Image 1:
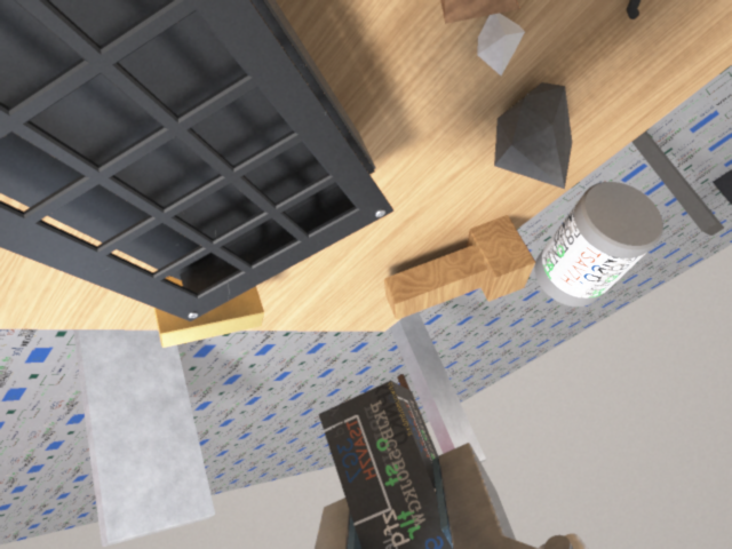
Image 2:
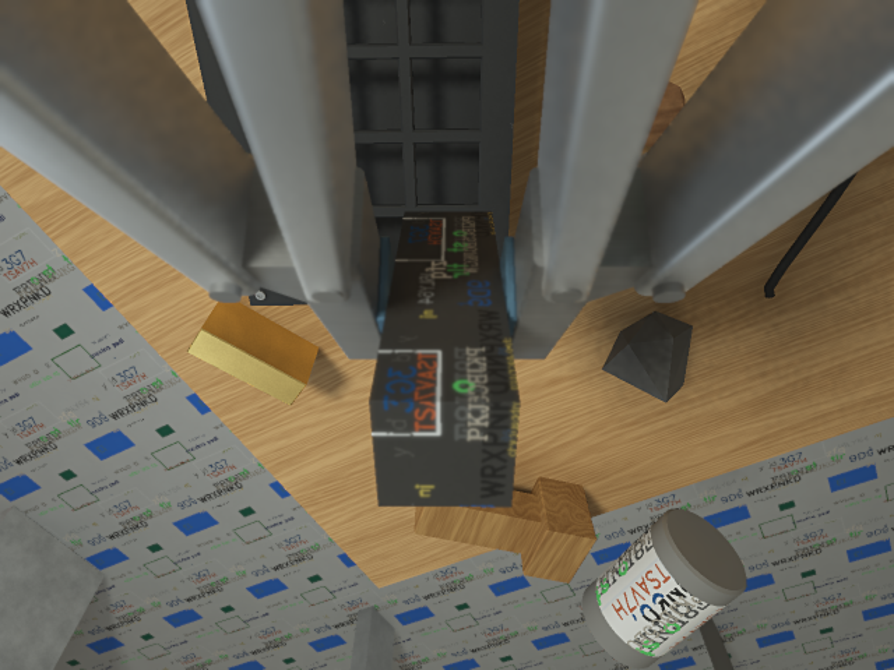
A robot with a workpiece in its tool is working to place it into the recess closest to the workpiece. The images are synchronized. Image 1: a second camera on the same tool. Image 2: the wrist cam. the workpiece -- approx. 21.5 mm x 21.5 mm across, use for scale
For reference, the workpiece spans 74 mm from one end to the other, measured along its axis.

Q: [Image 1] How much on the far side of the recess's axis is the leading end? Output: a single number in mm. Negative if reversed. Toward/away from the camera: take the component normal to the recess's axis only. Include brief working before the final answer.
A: Image 1: leading end at (367,402), recess at (288,177)
Image 2: leading end at (448,251), recess at (447,175)
Let g be the gap along the axis, d the offset away from image 1's camera, and s the offset to the right in image 1
s ≈ -2.1 mm
In image 1 it looks 64.5 mm out along the axis: 0.79 g + 0.62 d = 64.5
In image 2 it looks 18.8 mm out along the axis: 0.3 g + 0.92 d + 0.25 s = 18.8
Solving: g = 87.6 mm, d = -7.6 mm
Answer: -7.6
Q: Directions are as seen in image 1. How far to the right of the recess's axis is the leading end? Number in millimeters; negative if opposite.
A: -2.1
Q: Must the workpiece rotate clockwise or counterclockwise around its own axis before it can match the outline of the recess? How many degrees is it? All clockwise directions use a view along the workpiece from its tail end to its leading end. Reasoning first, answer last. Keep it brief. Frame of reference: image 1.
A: Across its leading end, its midline runs from (333,417) to (402,386)
Matched to the recess, that would run from (334,417) to (401,386)
So it's rolled about 1° clockwise
Answer: counterclockwise, 1°
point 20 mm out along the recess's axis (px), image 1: (305,220)
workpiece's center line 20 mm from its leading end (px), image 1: (394,473)
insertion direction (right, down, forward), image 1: [-0.35, -0.83, 0.43]
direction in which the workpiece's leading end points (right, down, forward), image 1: [-0.34, -0.83, 0.43]
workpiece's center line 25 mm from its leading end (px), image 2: (447,299)
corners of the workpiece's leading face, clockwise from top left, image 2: (404,211), (491,211), (488,288), (407,288)
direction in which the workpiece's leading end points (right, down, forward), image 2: [0.01, -0.54, 0.84]
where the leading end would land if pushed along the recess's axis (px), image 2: (447,153)
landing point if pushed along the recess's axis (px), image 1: (277,165)
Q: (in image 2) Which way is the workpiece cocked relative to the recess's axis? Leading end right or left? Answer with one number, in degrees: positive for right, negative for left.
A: 0
